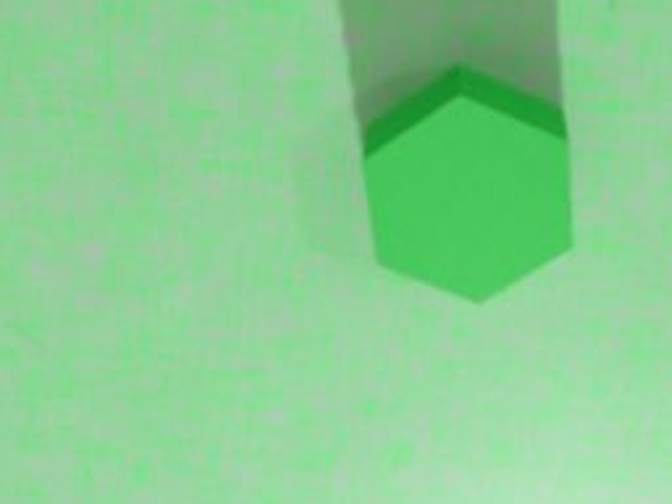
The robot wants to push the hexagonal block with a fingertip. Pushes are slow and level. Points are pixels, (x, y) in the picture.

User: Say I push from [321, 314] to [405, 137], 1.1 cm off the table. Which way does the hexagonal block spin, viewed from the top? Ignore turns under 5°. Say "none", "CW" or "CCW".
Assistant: CW
